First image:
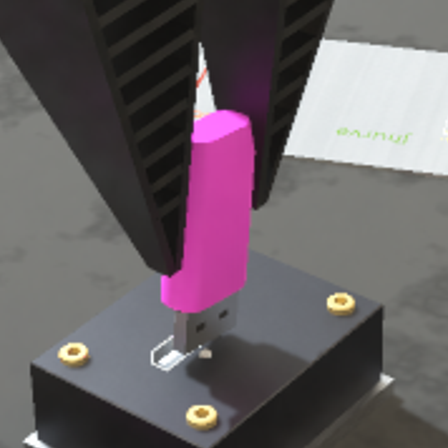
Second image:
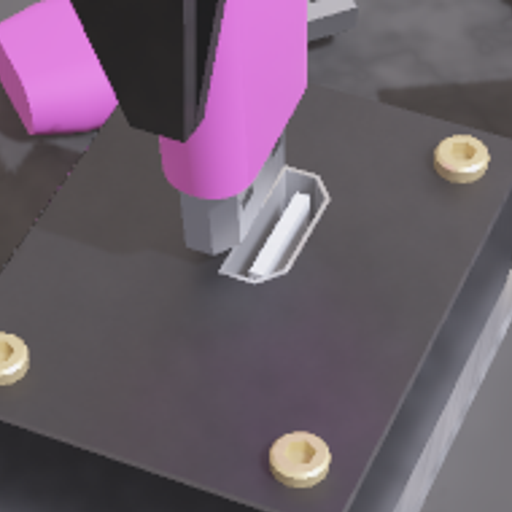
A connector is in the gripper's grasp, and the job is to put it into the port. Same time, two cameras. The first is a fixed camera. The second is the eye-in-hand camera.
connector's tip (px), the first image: [200, 337]
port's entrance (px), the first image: [182, 343]
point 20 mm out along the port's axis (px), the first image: [178, 250]
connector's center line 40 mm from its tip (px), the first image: [213, 129]
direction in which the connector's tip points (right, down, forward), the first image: [-0.05, 0.90, 0.44]
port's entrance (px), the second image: [280, 226]
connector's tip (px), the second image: [240, 198]
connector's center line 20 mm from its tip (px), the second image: [229, 22]
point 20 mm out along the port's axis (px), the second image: [286, 36]
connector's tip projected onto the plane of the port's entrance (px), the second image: [240, 221]
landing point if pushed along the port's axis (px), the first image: [201, 349]
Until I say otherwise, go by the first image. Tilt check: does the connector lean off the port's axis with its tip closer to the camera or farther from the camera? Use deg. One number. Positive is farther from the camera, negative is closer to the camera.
-5.9
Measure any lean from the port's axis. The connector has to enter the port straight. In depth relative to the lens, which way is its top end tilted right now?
Away from the lens
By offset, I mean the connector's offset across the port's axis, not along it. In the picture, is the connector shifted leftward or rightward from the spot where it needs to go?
It's shifted rightward.
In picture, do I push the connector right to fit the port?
No
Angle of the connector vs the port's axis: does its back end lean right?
yes
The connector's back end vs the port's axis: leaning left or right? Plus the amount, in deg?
right, 4.7°
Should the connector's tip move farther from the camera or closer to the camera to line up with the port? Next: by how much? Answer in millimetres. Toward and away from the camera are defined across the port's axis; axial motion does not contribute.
farther, 2 mm
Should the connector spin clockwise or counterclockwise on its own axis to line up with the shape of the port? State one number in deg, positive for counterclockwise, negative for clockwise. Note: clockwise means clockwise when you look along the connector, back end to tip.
1.0
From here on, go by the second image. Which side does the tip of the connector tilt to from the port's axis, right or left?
right
